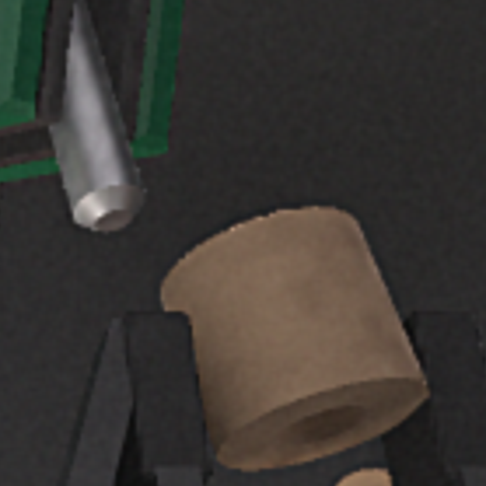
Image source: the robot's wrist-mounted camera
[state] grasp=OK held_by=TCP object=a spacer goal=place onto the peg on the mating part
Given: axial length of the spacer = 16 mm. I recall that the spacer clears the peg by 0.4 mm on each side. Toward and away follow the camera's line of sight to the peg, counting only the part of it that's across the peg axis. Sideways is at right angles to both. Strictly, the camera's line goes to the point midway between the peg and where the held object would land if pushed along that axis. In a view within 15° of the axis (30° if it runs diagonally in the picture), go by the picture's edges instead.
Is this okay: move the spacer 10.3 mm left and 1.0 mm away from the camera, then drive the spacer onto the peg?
Not yet. Swing the spacer's back end 2.2° left and 3.4° toward the camera, pivoting on its leading end. Then make that move, and slide it straight on.
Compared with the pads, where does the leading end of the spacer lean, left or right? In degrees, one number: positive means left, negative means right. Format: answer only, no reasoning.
10.8
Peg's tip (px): (113, 220)
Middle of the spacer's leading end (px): (256, 262)
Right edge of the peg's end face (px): (131, 214)
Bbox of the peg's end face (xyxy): [94, 209, 132, 231]
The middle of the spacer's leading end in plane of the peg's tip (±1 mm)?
No
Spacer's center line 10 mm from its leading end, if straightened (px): (291, 364)
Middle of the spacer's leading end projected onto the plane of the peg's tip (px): (226, 174)
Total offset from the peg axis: 10.3 mm
